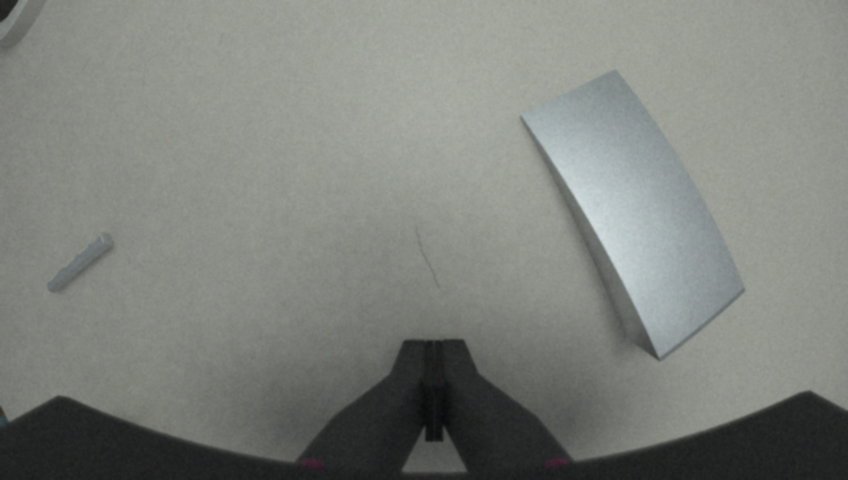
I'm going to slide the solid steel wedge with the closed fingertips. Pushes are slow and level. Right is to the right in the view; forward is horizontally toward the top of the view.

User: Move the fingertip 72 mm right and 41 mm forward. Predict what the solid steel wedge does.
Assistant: It slides along with almost no turn.

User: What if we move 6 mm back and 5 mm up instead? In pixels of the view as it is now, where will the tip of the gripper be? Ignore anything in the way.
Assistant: [433, 385]

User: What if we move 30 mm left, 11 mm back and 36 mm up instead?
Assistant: [329, 444]
